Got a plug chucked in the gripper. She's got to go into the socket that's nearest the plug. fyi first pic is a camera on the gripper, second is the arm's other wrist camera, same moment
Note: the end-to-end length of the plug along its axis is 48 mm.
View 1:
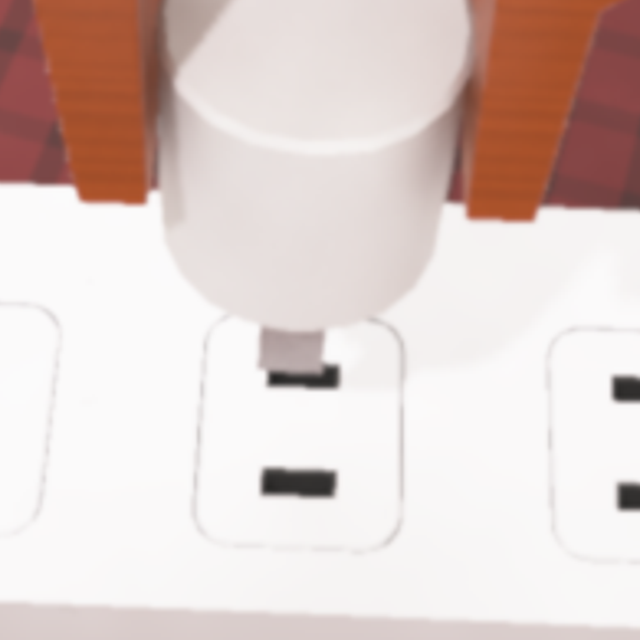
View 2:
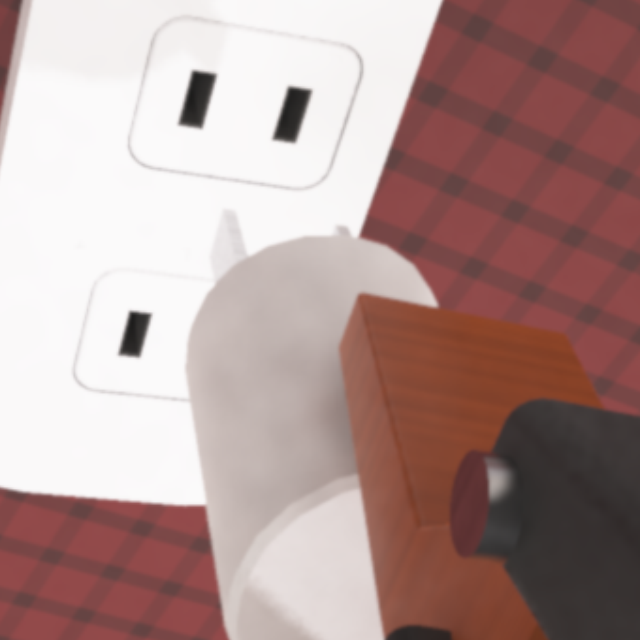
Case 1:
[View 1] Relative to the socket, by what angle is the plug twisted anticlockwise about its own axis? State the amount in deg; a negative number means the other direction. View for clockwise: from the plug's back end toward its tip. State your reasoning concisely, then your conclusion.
Across its tip, its midline runs from [259, 306] to [324, 309]
Matched to the socket, that would run from [259, 306] to [324, 309]
So it's rolled about 0°
Answer: 0

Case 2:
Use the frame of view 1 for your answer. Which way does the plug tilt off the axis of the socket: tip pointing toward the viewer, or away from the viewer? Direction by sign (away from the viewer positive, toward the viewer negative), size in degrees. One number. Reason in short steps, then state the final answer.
Tip at [292, 307]
30 mm back along its center line: [306, 143]
If it were straight, that would be at [297, 143]
The difference has a component of 0.4 px away from the viewer
At about 9.87 px/mm, that's 0.4 / 9.87 = 0.0 mm
Its back end leans asin(0.0 / 30) = 0° that way
Answer: 0

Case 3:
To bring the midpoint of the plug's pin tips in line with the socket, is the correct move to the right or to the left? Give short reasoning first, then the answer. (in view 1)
Tip at [292, 307], socket at [300, 428]
Gap along the axis ≈ 27.7 mm
Pushed straight in, it lands at [287, 427]
Its miss has a component of 13.0 px to the left
Scale that way ≈ 9.21 px/mm
Offset = 13.0 / 9.21 = 1.4 mm
Answer: right

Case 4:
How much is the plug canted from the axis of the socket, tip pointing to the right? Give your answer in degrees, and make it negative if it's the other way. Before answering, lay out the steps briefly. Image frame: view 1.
Tip at [292, 307]
30 mm back along its center line: [306, 143]
If it were straight, that would be at [297, 143]
The difference has a component of 8.7 px to the right
At about 11.67 px/mm, that's 8.7 / 11.67 = 0.7 mm
Its back end leans asin(0.7 / 30) = 1° that way, so its tip points to the left
Answer: -1

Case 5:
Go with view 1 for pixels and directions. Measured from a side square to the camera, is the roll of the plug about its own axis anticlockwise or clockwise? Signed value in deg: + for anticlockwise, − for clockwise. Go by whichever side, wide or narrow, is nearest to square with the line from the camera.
+2

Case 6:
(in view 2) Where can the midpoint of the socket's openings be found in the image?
[245, 107]

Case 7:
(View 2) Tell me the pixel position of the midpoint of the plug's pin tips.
[277, 239]

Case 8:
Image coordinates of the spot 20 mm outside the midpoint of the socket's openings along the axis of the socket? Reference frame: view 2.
[270, 191]

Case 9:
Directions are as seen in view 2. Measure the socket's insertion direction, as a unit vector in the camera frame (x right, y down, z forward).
[-0.12, -0.47, 0.87]

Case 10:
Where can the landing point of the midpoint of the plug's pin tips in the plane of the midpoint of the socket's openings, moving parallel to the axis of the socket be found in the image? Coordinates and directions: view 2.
[242, 117]
